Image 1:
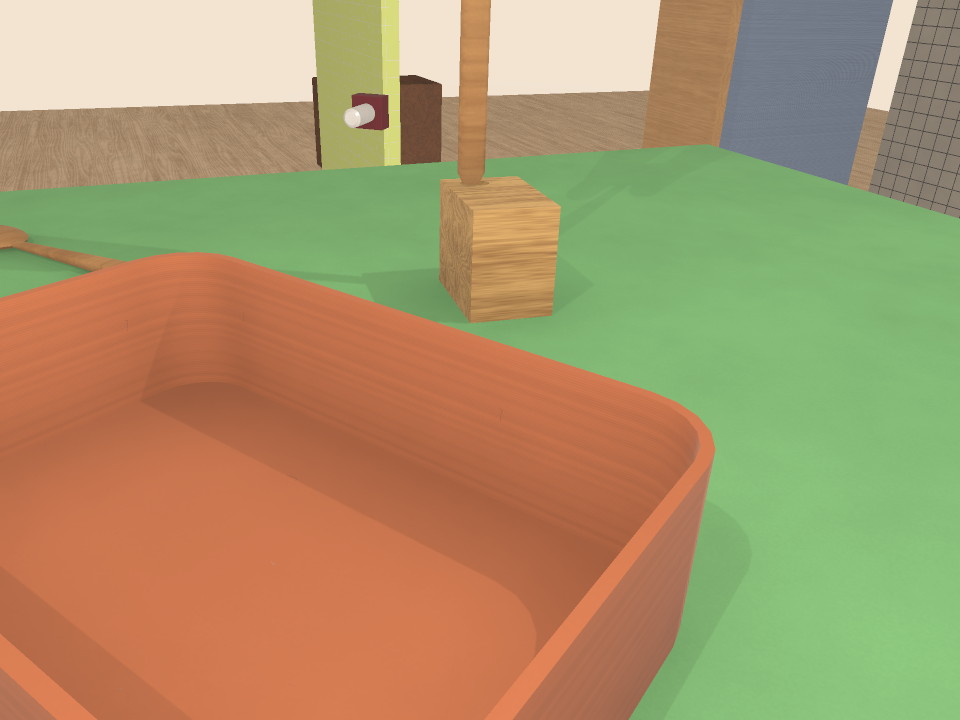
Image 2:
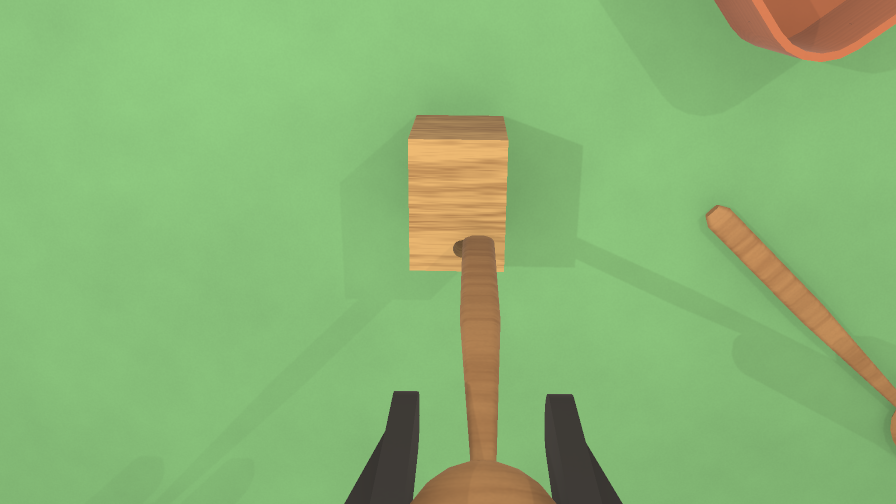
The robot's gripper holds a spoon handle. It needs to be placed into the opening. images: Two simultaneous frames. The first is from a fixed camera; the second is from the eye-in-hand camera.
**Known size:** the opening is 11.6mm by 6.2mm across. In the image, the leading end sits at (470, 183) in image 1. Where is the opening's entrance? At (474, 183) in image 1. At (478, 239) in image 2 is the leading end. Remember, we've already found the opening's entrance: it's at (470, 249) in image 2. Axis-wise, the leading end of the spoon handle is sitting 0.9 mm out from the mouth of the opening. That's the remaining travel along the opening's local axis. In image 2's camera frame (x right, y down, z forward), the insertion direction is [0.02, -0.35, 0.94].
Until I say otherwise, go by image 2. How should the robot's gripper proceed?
Shift the spoon handle 2.7 mm left and 3.6 mm to the far side. Then slide it straight in.

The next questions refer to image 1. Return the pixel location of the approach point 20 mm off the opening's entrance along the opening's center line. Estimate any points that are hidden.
(476, 129)

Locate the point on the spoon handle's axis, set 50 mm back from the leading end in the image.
(474, 41)

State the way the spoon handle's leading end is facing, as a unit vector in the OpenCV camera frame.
[-0.03, 0.89, 0.45]

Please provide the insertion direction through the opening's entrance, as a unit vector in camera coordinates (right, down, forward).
[-0.03, 0.89, 0.45]

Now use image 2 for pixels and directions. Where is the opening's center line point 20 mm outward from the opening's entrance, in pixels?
(470, 271)

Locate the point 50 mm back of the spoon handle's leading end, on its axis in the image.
(479, 302)

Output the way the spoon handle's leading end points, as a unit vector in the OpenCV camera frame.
[0.02, -0.35, 0.94]

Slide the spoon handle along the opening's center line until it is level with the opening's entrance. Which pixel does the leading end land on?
(478, 238)

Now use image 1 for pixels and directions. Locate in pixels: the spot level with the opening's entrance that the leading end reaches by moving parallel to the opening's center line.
(470, 185)

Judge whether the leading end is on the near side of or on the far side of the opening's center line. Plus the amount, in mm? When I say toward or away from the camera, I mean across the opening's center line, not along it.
near side, 4.2 mm
